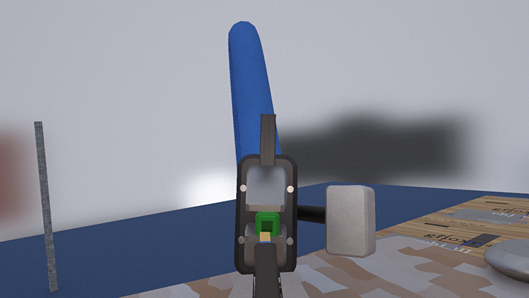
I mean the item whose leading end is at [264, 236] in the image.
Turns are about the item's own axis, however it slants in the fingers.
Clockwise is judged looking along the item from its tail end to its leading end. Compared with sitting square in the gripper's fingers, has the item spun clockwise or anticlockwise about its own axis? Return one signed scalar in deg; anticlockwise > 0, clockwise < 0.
-3
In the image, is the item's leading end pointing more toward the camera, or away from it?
Away
